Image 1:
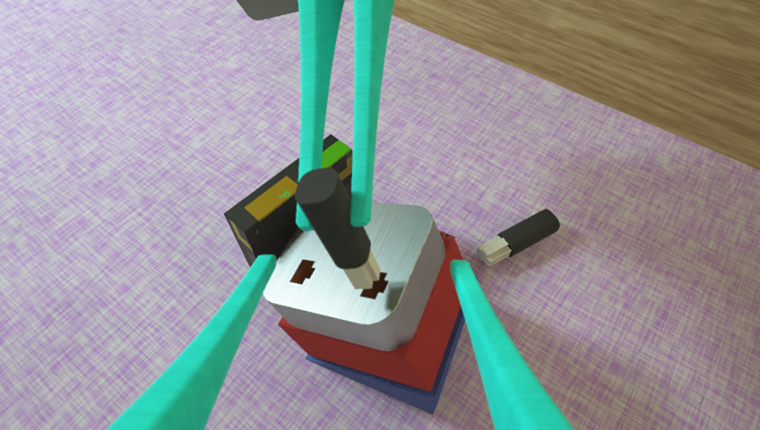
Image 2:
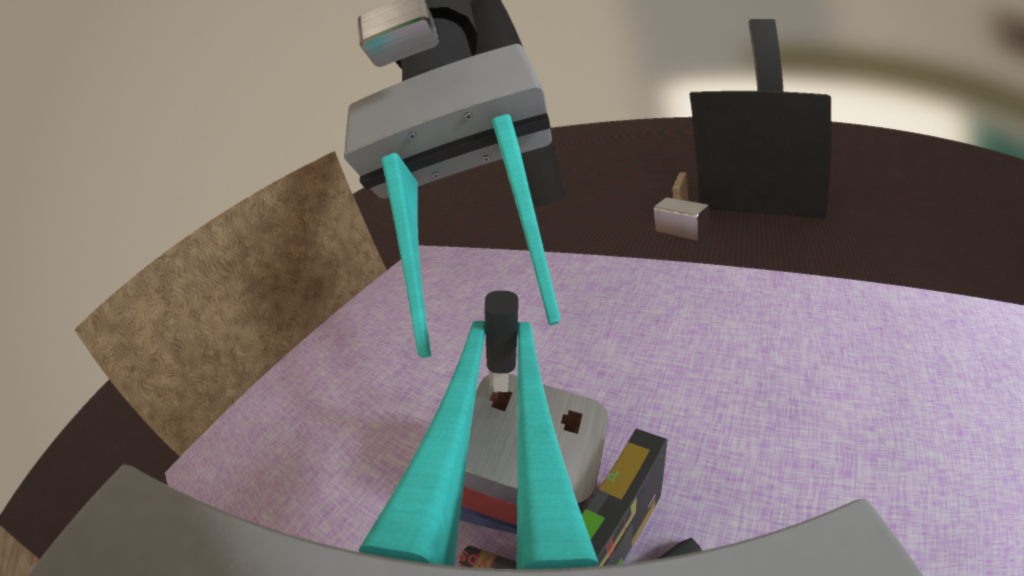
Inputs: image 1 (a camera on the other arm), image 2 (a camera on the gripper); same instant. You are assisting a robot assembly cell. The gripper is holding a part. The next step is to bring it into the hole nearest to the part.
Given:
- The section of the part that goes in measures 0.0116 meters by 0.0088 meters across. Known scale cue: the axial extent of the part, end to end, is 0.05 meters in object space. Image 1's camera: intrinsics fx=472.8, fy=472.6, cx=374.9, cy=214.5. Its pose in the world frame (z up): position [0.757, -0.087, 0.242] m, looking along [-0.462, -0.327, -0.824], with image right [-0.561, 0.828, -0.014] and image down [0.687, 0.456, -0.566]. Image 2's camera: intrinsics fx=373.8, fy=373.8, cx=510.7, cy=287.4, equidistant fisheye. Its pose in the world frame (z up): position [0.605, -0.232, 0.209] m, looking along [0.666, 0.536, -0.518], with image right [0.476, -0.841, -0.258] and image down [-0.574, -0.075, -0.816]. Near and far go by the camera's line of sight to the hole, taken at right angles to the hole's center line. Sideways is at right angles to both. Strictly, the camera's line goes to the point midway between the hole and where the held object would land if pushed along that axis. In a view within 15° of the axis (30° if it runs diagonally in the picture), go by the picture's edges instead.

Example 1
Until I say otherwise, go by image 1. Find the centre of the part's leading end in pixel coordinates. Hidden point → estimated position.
x=365, y=275
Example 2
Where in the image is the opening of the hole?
x=373, y=284
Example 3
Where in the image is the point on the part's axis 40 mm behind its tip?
x=327, y=206
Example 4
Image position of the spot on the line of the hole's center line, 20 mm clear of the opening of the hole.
x=353, y=254
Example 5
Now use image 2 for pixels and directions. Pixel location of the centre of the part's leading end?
x=501, y=382
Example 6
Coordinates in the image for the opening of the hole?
x=501, y=399
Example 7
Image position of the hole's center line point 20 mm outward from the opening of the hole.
x=506, y=375
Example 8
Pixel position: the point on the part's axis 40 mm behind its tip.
x=501, y=321
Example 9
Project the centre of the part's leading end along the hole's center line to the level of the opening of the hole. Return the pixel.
x=499, y=394
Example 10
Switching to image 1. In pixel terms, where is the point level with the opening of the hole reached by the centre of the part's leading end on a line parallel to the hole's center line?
x=375, y=290
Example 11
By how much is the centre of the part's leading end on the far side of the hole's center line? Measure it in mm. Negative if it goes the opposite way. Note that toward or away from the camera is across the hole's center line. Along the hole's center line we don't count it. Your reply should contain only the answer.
-3.2
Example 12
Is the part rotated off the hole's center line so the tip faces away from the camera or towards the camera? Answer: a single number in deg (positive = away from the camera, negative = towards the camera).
4
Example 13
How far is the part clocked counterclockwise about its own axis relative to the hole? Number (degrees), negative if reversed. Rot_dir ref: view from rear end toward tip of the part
17
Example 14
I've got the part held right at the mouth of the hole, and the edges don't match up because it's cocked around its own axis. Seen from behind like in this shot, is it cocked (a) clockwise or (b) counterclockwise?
b
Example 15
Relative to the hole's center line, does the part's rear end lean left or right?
Right
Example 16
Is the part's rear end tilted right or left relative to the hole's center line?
Right
